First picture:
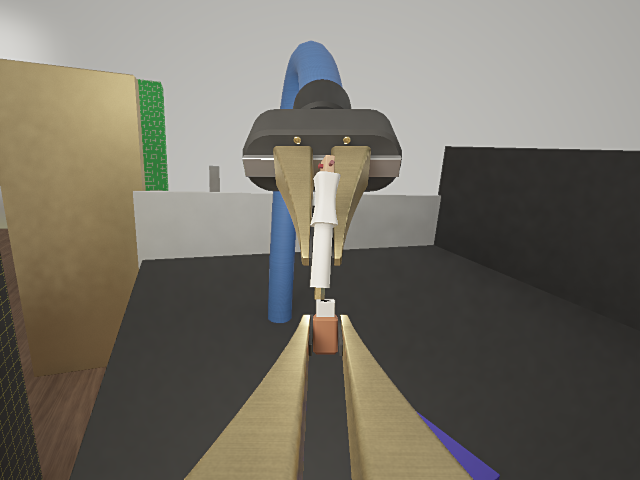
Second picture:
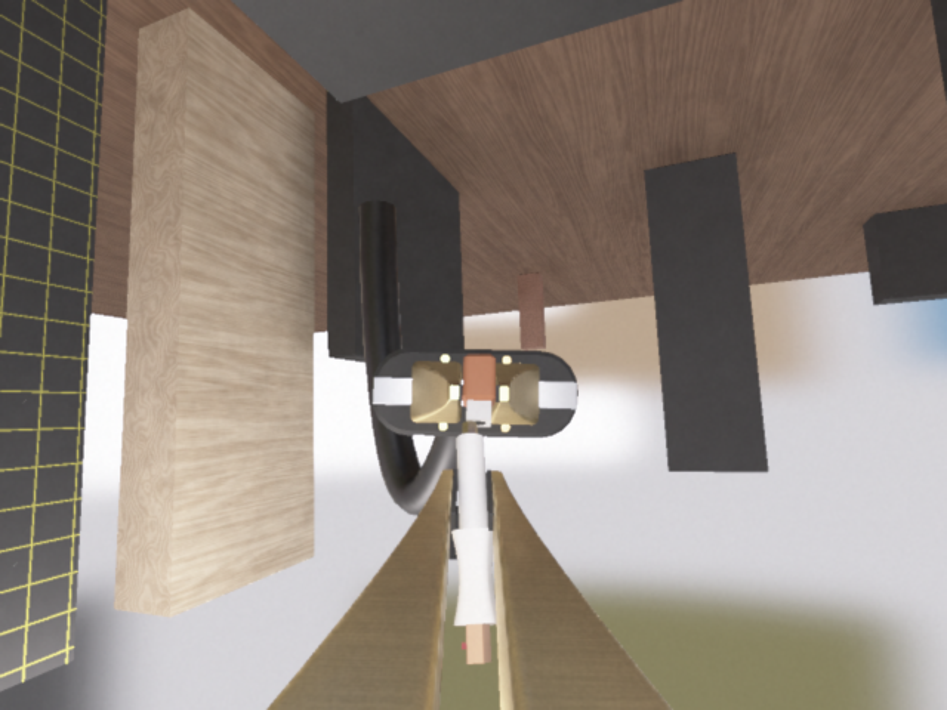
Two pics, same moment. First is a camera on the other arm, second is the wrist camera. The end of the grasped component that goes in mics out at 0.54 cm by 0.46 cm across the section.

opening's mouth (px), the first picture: [325, 300]
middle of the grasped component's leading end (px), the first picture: [319, 299]
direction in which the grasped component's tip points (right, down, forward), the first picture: [-0.06, 0.99, -0.14]
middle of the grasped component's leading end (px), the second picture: [469, 423]
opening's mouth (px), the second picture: [478, 423]
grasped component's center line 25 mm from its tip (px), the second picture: [472, 496]
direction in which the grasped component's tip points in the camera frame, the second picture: [-0.04, -0.87, 0.50]
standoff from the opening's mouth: 0.05 cm
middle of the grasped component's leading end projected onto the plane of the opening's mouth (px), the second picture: [469, 422]
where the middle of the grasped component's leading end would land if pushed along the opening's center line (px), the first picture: [319, 300]

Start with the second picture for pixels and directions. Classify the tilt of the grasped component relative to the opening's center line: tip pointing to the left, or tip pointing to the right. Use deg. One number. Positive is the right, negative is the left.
-4

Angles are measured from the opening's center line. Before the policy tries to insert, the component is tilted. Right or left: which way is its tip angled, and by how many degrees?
Left, 4 degrees

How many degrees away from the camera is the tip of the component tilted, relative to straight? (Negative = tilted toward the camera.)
7°

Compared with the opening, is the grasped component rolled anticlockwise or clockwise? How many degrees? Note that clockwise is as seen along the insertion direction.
Unclear from this view: somewhere between 2° clockwise and 42° anticlockwise. A closer look or another angle would help.
